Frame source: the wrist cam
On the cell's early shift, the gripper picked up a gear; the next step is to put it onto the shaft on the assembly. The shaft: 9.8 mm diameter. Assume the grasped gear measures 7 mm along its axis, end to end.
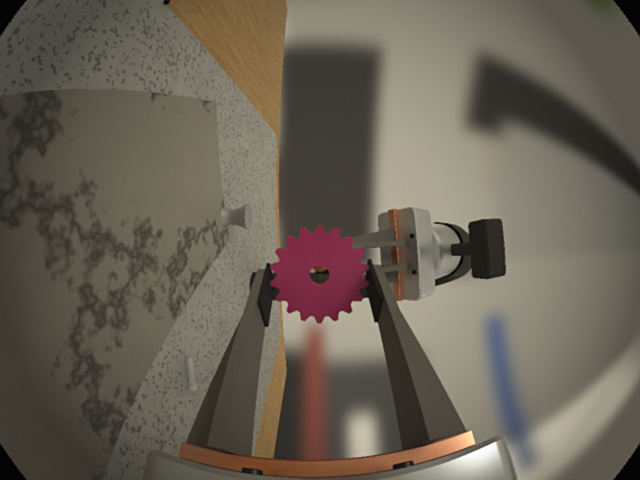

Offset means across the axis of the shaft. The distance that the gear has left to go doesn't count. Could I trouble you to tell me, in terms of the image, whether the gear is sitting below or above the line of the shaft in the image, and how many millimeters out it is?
Below, 5.1 mm

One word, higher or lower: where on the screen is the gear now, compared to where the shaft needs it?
lower

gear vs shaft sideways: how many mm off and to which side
1.5 mm, right

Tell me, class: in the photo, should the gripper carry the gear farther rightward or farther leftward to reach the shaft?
It should carry it farther leftward.

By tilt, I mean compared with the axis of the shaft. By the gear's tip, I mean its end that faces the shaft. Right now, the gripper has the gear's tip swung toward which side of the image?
Left

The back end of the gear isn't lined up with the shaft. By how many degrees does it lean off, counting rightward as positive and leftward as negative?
+7°

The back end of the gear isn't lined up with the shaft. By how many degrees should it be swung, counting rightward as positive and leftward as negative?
-7°
